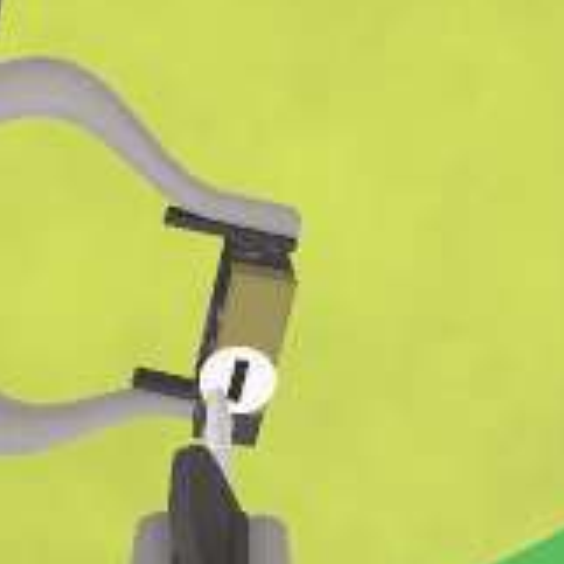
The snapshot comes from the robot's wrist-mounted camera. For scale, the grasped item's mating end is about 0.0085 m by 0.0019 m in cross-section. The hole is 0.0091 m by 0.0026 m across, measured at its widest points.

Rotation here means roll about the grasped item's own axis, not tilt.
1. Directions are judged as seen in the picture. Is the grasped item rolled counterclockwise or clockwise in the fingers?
Counterclockwise

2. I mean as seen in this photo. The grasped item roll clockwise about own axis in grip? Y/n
No

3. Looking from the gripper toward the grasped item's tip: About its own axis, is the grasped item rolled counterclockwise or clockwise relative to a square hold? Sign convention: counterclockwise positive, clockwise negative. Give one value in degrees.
23

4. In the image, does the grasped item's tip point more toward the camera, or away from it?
Away

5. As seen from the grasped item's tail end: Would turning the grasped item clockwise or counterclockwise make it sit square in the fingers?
Clockwise
